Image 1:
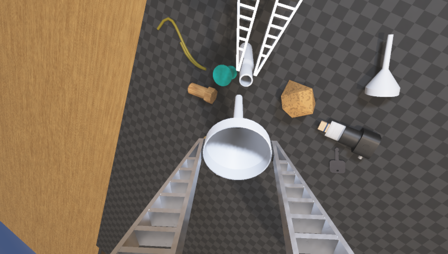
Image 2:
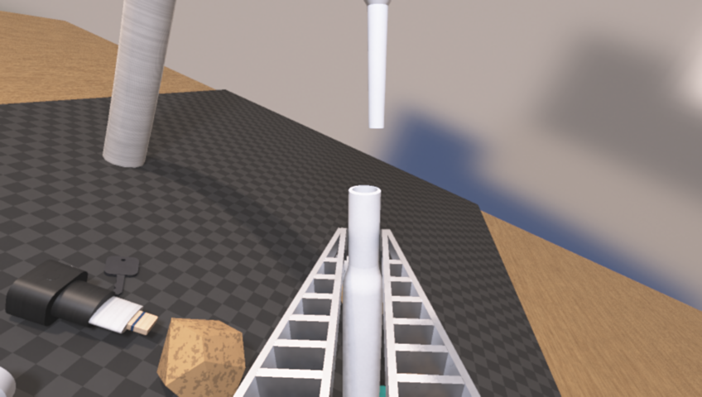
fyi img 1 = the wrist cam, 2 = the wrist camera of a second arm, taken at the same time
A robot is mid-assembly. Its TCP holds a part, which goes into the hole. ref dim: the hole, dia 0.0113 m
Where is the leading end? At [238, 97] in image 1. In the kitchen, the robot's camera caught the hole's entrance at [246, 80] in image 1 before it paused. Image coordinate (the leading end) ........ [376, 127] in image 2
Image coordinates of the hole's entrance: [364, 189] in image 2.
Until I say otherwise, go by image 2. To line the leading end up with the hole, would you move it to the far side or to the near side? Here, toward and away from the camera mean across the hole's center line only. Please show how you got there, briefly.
Image 2: leading end at [376, 127], hole at [364, 189]
Image 1: leading end at [238, 97], hole at [246, 80]
Let g be the gap along the axis, d the offset away from image 2's camera, and s the offset to the right in image 2
s ≈ 4.4 mm
In image 2 it looks 27.4 mm out along the axis: 0.96 g + 0.27 d = 27.4
In image 1 it looks 16.1 mm out along the axis: 0.35 g + 0.89 d - 0.29 s = 16.1
Solving: g = 25.9 mm, d = 9.3 mm
Answer: near side

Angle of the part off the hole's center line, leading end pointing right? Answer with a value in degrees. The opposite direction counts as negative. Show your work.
Leading end at [376, 127]
50 mm back along its center line: [377, 2]
If it were straight, that would be at [379, 2]
The difference has a component of 1.8 px left
At about 2.48 px/mm, that's 1.8 / 2.48 = 0.7 mm
Its rear end leans asin(0.7 / 50) = 1° that way, so its leading end points right
Answer: 1
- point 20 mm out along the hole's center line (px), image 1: [246, 88]
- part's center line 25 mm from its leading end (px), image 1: [238, 110]
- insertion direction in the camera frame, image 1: [0.06, -0.52, 0.85]
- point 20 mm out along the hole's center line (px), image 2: [365, 143]
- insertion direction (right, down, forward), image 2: [-0.01, 0.96, 0.29]
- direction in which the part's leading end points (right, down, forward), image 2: [0.00, 0.96, 0.27]
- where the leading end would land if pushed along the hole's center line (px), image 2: [374, 184]
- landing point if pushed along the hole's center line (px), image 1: [239, 87]

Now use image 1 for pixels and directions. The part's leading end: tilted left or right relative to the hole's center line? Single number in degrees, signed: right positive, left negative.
-1

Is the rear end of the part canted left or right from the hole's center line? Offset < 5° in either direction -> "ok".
ok

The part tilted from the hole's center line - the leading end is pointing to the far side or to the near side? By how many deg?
1° to the near side
